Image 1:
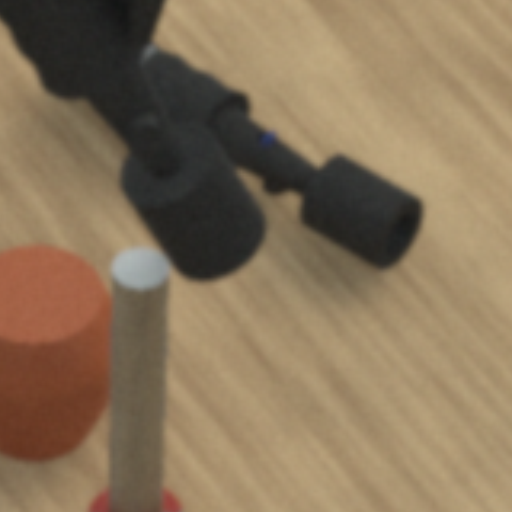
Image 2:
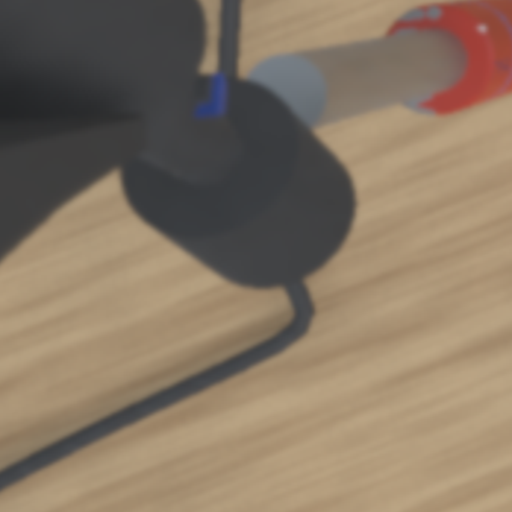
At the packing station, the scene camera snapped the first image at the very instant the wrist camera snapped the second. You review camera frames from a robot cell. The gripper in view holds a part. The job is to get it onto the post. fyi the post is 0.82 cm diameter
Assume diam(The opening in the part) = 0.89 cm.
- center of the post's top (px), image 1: (140, 268)
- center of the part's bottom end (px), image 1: (219, 240)
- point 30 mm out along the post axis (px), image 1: (143, 112)
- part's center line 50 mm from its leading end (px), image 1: (68, 14)
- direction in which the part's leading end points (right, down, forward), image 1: [0.39, 0.70, 0.60]
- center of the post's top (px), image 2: (284, 95)
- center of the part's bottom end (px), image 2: (277, 214)
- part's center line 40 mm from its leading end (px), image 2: (102, 62)
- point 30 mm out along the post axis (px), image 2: (147, 127)
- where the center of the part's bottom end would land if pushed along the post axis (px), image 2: (290, 209)
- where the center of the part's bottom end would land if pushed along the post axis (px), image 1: (218, 257)
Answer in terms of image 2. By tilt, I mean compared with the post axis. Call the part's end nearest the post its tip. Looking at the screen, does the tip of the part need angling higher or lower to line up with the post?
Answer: Higher
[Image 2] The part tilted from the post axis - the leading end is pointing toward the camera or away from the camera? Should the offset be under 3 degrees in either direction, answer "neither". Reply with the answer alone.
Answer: away
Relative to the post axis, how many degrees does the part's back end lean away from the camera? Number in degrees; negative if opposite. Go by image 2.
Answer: -9
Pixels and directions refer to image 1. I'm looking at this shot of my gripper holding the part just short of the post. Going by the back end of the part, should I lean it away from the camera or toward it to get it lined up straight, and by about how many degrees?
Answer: Away from the camera, 5°
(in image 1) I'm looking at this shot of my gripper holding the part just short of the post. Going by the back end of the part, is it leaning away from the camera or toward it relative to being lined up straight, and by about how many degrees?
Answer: Toward the camera, 5°
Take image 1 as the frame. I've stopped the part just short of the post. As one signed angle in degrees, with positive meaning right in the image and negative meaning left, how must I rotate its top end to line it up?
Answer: 25°
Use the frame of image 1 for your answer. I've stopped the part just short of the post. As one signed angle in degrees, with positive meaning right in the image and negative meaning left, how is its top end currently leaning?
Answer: -25°
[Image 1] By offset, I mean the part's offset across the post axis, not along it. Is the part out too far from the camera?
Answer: Yes
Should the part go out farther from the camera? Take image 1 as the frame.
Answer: No
